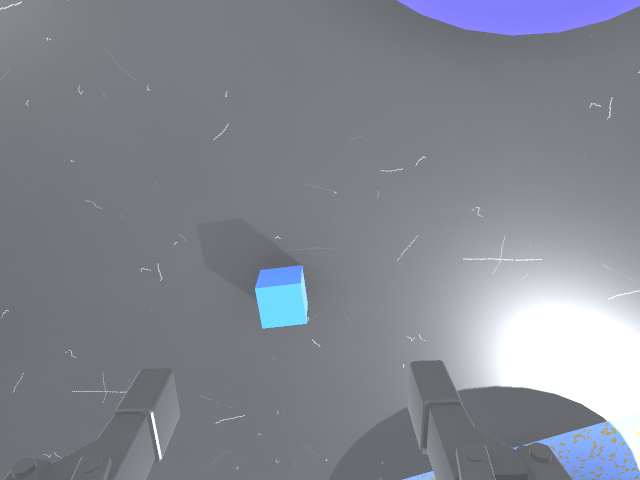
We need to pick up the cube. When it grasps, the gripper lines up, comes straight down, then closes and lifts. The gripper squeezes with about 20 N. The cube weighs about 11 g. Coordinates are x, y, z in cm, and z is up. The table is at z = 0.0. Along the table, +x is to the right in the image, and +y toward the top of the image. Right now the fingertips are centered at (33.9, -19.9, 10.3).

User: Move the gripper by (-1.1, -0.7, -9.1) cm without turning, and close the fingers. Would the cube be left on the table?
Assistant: No.

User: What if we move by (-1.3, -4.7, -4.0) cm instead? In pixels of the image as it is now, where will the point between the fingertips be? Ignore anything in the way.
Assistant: (268, 417)

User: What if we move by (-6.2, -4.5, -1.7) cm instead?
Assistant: (137, 457)
